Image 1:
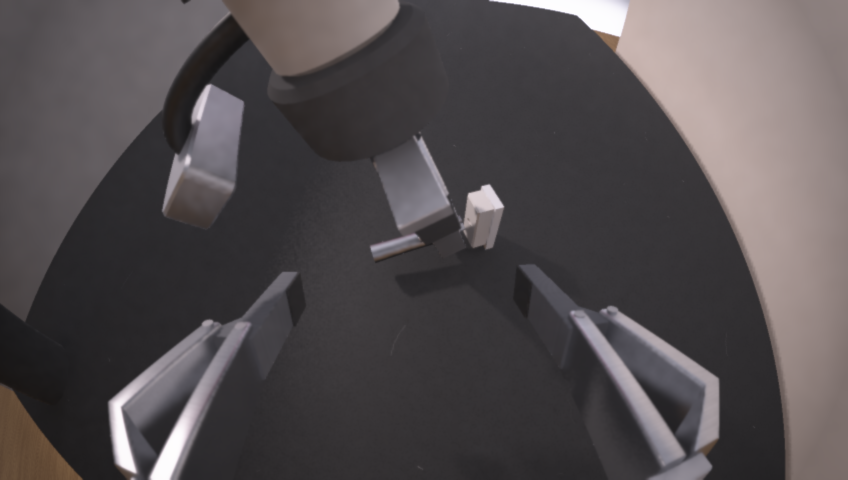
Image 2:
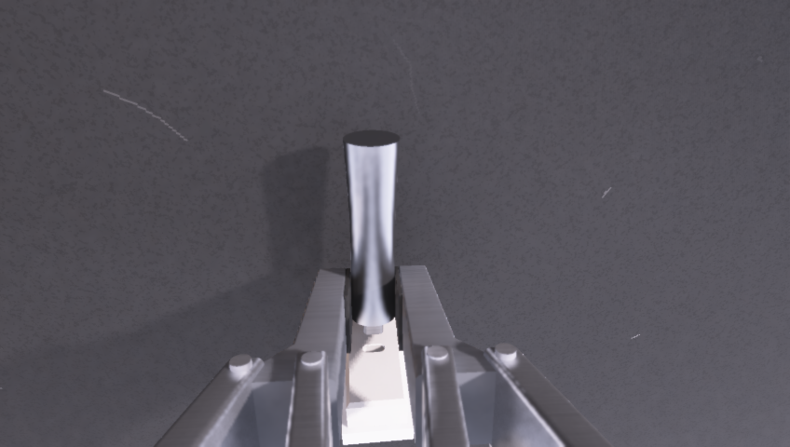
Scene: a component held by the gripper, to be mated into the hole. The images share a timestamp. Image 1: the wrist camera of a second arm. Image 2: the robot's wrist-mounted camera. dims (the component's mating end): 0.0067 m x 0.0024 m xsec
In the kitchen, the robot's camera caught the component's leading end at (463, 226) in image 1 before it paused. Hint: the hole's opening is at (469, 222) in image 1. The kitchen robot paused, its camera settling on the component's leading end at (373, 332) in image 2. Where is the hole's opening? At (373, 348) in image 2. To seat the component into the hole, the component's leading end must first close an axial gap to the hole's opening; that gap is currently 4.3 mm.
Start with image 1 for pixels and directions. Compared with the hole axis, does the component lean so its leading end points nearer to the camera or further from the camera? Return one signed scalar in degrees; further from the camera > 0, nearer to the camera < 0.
-4
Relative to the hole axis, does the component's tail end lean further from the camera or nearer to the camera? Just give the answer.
Further
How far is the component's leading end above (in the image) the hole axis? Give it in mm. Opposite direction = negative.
-2
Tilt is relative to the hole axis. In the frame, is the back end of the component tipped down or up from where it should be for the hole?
down
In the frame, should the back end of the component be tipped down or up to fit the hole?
up
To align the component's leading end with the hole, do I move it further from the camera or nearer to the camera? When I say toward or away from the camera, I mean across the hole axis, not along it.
Nearer
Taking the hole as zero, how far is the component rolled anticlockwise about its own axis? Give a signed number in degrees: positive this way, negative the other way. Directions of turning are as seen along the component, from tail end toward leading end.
1
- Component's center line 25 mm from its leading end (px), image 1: (432, 235)
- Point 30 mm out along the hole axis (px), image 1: (431, 232)
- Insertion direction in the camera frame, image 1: [0.95, -0.26, 0.18]
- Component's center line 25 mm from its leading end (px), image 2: (373, 275)
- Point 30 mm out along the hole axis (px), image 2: (371, 285)
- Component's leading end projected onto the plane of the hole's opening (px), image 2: (373, 340)
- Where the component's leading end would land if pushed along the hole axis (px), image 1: (469, 224)
